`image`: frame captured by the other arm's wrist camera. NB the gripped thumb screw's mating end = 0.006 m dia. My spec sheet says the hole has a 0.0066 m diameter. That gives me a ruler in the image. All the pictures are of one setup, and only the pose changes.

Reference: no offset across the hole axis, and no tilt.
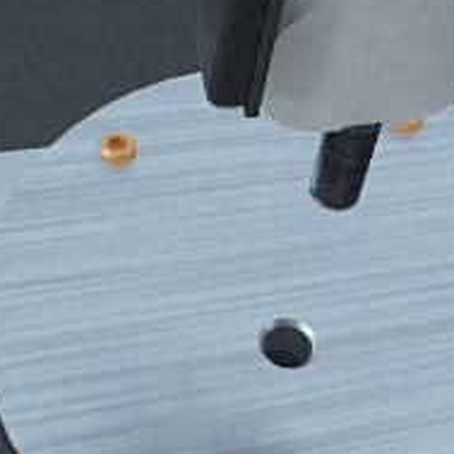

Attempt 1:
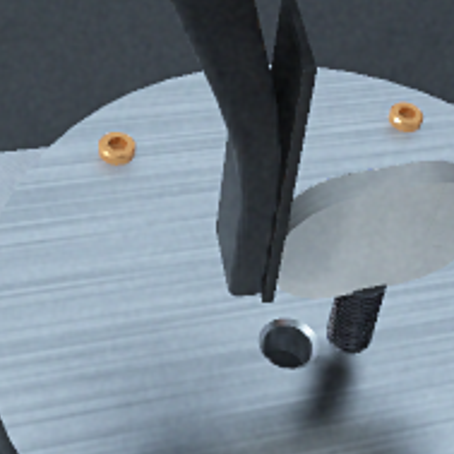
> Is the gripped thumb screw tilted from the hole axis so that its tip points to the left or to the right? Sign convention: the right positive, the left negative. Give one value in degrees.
2.5
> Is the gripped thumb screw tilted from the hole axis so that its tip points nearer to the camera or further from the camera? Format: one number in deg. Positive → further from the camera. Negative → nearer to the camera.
3.1

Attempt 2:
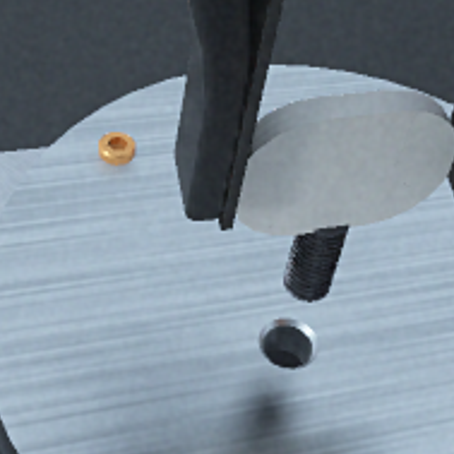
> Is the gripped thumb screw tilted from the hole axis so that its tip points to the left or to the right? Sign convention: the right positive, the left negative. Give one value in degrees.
0.0
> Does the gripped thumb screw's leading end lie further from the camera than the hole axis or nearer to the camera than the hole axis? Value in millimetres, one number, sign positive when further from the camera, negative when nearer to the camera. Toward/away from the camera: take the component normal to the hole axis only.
-0.1
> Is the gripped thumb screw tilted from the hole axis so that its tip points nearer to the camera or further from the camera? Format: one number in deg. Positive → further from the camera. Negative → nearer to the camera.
0.0

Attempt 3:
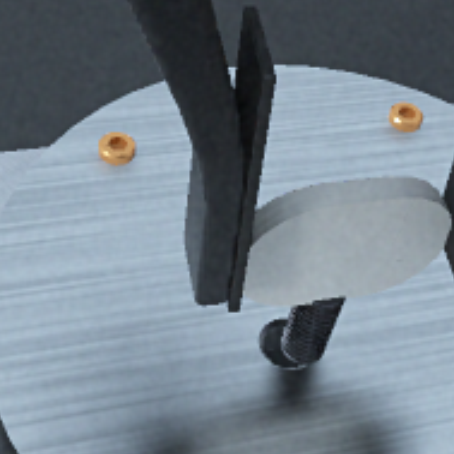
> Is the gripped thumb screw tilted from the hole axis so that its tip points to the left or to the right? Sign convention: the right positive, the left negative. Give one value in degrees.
-2.3
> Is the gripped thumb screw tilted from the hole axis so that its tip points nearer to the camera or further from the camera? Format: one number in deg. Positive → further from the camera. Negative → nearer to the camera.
0.6

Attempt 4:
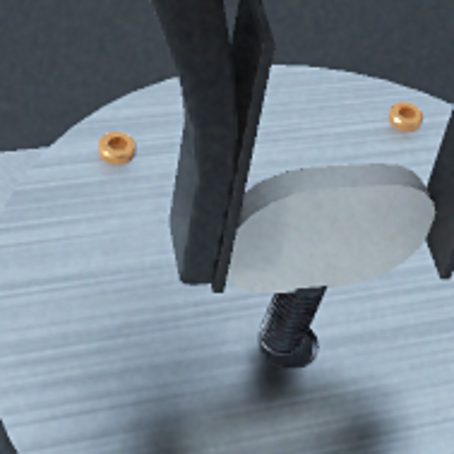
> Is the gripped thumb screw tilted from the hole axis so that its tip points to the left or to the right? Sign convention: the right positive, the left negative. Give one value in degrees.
-4.4
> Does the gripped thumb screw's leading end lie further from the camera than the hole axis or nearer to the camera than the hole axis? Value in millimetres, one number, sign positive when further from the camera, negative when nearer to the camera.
0.1
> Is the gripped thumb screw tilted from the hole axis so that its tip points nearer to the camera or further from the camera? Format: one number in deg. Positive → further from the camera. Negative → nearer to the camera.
-2.2

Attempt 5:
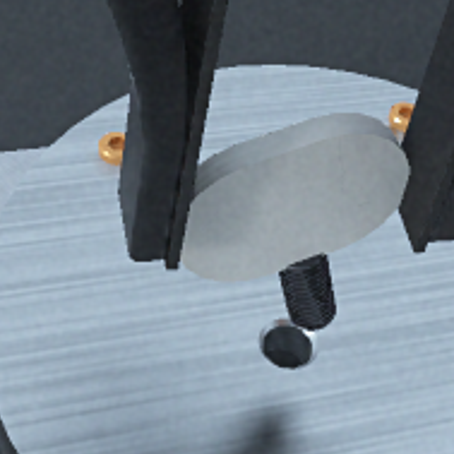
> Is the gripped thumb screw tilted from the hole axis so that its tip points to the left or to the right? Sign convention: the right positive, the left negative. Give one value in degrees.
16.1
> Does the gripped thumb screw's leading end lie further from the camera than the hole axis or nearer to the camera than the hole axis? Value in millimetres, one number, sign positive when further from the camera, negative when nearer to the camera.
-3.6
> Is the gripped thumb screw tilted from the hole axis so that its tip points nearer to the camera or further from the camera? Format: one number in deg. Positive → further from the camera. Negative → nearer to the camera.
7.3

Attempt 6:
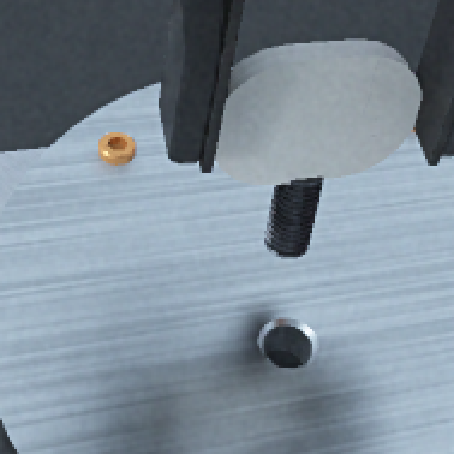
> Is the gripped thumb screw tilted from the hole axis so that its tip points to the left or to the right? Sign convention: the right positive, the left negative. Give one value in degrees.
2.6
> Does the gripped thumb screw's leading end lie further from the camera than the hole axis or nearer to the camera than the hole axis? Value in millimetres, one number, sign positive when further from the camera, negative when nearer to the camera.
8.5
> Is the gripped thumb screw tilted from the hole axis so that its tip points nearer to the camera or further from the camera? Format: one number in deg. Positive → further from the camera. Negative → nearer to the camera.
-5.9

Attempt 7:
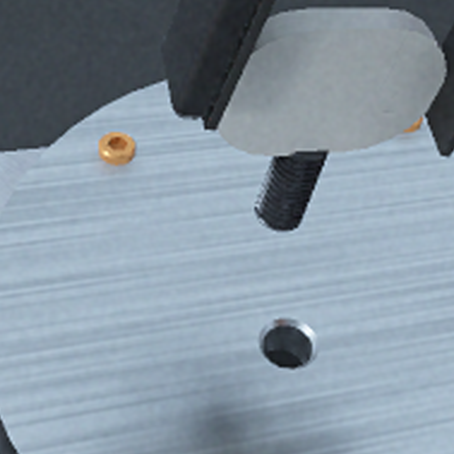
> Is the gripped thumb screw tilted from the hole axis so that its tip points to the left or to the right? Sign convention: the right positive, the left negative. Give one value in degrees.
-4.3
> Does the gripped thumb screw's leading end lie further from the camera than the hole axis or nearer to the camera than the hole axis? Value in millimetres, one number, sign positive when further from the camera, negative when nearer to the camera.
2.1
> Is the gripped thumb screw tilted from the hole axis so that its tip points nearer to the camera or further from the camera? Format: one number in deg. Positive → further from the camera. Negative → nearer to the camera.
-1.9
